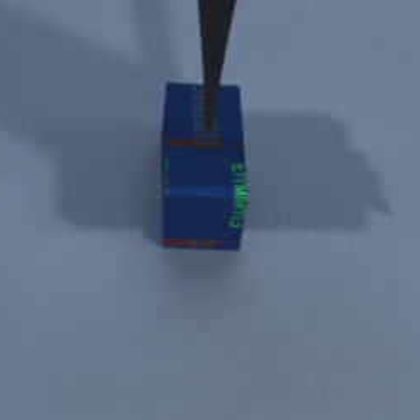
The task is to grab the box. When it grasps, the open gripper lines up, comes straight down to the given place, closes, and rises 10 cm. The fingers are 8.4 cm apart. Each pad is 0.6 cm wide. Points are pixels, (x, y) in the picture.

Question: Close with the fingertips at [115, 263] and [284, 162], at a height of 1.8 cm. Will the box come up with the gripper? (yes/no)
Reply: no
